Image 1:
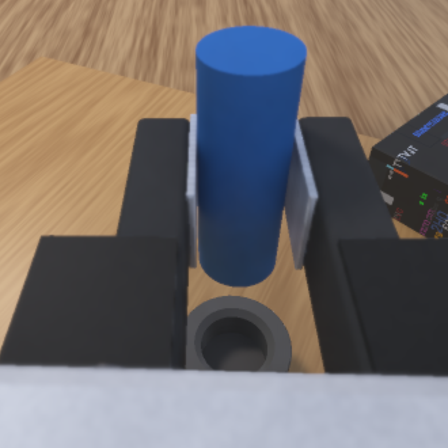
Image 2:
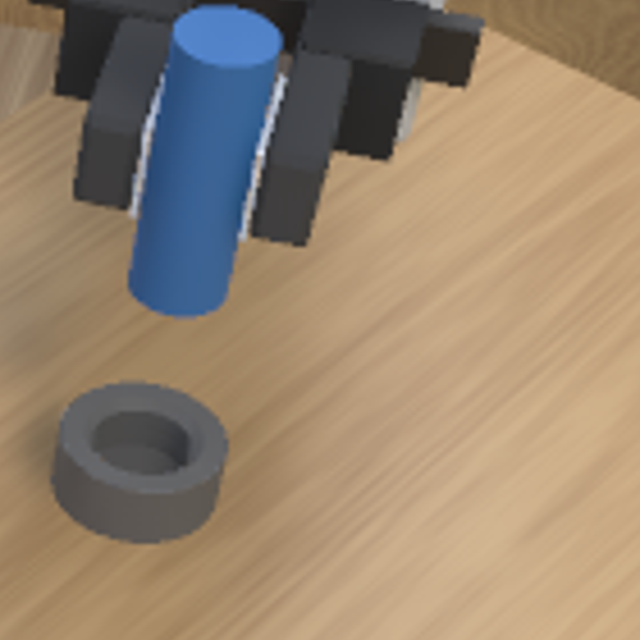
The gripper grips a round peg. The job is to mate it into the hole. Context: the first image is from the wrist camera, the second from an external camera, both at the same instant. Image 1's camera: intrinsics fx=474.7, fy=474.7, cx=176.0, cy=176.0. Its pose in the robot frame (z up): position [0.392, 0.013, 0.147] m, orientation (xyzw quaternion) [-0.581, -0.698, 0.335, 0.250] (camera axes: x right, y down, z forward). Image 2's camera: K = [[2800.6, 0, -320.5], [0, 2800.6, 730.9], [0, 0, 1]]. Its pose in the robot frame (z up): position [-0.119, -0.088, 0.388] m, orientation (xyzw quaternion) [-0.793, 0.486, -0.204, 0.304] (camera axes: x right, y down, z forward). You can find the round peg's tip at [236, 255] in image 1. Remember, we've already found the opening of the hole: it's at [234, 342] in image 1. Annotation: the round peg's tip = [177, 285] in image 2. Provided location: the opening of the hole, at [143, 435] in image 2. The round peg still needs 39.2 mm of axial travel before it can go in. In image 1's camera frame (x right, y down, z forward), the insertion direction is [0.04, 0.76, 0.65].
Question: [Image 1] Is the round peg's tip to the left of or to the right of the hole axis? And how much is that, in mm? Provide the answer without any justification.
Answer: Left, 0.9 mm
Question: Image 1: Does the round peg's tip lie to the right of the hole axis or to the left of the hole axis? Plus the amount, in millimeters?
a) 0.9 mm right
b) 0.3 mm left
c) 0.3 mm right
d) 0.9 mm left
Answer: d
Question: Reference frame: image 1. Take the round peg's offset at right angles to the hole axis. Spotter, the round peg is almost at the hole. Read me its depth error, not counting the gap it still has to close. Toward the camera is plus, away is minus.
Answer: -1.0 mm
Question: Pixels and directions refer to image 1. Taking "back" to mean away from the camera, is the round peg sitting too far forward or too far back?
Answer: too far back
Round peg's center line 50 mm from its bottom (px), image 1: [248, 78]
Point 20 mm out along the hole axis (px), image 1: [237, 303]
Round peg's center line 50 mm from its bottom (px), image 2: [221, 64]
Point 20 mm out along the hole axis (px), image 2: [159, 358]
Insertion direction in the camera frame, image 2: [-0.03, 0.68, 0.73]
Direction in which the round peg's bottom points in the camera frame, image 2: [-0.03, 0.68, 0.73]
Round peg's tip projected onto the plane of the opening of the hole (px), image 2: [147, 439]
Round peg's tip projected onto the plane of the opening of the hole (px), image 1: [231, 339]
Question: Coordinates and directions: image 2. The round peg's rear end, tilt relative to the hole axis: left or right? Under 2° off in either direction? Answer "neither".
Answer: neither
